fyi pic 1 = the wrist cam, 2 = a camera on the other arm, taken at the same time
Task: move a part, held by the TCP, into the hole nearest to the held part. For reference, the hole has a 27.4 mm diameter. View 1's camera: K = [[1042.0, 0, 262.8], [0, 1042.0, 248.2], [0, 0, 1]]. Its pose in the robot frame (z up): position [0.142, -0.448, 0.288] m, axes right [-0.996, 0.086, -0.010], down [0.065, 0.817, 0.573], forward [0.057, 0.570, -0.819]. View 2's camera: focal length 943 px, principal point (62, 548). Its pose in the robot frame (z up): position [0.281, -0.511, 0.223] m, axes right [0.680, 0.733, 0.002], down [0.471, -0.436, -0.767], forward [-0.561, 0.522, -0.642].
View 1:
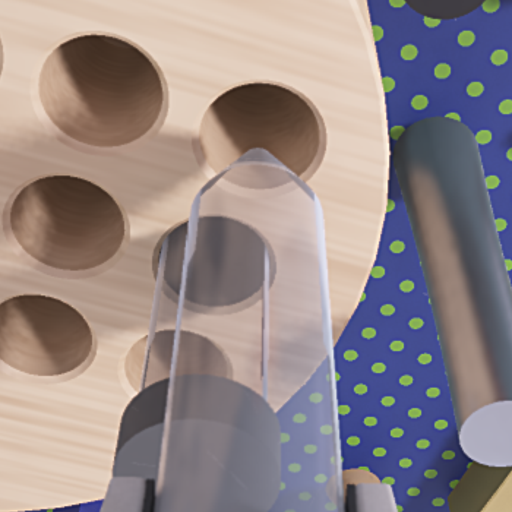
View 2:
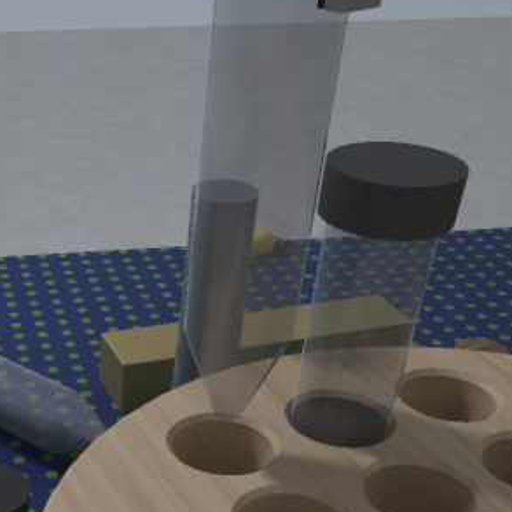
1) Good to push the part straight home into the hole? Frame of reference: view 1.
Yes. It's lined up and straight, so guide it straight in.
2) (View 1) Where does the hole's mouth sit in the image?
(259, 141)
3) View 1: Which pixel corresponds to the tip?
(257, 161)
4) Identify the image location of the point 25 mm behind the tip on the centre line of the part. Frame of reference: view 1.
(256, 225)
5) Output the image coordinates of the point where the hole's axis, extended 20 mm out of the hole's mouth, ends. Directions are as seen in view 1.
(258, 187)
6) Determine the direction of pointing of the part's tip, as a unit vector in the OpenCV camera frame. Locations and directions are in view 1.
[0.01, -0.57, 0.82]
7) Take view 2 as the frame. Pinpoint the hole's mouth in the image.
(223, 442)
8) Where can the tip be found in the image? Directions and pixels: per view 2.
(227, 413)
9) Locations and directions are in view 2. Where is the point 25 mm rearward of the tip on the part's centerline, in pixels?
(238, 326)
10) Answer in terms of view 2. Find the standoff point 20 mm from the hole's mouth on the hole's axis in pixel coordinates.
(231, 376)
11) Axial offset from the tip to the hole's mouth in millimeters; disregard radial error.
9.2 mm
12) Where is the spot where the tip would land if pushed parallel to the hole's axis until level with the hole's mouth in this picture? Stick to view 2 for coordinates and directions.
(223, 443)
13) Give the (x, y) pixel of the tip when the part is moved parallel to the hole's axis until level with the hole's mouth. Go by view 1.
(258, 140)
